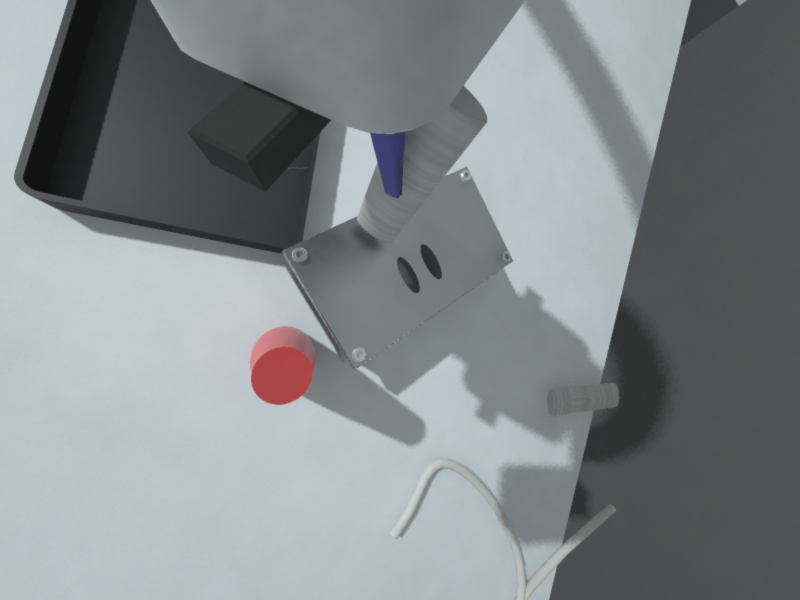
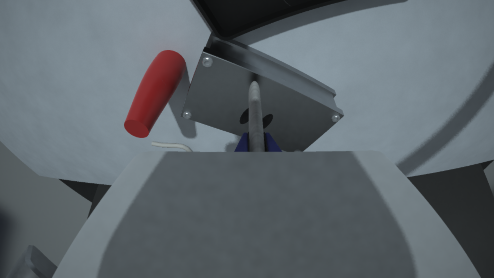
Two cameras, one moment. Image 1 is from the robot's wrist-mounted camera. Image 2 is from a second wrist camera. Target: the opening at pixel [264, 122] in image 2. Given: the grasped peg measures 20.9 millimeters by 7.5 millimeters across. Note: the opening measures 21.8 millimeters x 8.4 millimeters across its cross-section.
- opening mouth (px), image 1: [431, 261]
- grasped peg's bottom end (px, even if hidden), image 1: [374, 229]
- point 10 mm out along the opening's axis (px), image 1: [440, 257]
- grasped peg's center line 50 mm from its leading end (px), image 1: [410, 167]
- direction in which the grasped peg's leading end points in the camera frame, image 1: [-0.31, 0.17, 0.93]
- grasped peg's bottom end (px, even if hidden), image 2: [254, 94]
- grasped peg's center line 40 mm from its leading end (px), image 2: [256, 136]
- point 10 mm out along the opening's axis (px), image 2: [265, 131]
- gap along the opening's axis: 7.5 mm
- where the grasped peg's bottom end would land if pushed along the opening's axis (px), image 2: [254, 87]
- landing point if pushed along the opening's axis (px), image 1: [370, 234]
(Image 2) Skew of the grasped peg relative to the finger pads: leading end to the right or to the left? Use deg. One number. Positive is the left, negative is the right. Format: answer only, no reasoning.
0
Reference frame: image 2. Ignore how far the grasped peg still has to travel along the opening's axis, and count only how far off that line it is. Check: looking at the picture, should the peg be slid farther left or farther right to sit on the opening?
Farther right
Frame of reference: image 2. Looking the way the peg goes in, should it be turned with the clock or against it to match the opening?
With it
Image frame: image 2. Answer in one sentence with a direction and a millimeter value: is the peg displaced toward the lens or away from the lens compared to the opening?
It is displaced 36.0 mm toward the lens.
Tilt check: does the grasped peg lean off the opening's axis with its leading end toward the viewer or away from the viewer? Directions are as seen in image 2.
away
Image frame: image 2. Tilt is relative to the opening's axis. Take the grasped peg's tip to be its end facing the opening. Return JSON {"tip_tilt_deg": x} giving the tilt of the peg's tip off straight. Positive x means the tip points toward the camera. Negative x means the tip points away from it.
{"tip_tilt_deg": -6}
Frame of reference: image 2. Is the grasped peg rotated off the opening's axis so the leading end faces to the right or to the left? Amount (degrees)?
left, 3°
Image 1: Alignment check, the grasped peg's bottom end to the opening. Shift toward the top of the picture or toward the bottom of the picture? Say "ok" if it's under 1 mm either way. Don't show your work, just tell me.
down
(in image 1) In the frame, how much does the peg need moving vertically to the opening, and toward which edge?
11.4 mm, toward the bottom edge
